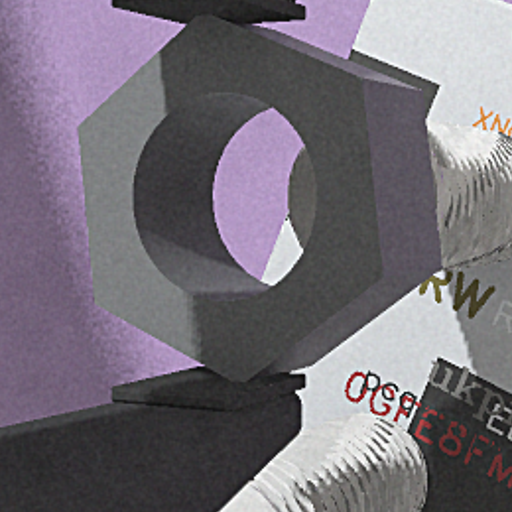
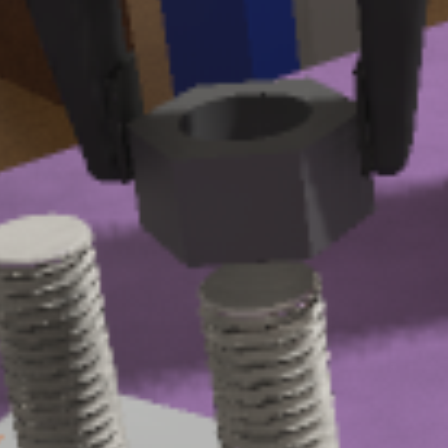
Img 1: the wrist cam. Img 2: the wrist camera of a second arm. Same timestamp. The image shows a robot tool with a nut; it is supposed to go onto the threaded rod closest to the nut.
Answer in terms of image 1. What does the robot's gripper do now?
Move the nut 5.3 mm toward the camera. Then guide it straight on.
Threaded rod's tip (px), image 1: [361, 196]
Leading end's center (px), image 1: [294, 196]
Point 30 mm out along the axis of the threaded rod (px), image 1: [265, 197]
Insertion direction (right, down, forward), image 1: [0.46, 0.00, 0.89]
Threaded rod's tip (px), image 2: [258, 282]
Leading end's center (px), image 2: [257, 219]
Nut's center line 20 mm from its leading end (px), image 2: [245, 118]
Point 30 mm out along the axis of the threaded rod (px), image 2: [239, 131]
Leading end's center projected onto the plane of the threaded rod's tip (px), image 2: [263, 269]
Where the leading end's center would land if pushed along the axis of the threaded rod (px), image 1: [325, 196]
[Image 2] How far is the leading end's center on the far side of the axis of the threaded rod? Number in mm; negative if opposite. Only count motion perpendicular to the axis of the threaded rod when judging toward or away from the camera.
5.1
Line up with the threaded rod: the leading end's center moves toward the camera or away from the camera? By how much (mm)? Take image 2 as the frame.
Toward, 5.1 mm
